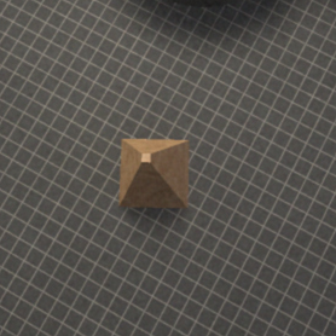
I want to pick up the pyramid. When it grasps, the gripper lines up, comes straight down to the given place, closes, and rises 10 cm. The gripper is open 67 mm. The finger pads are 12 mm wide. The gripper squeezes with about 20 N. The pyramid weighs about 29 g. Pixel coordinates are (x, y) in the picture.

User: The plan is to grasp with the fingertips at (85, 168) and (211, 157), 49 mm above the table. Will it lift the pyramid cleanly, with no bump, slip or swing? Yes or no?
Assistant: Yes
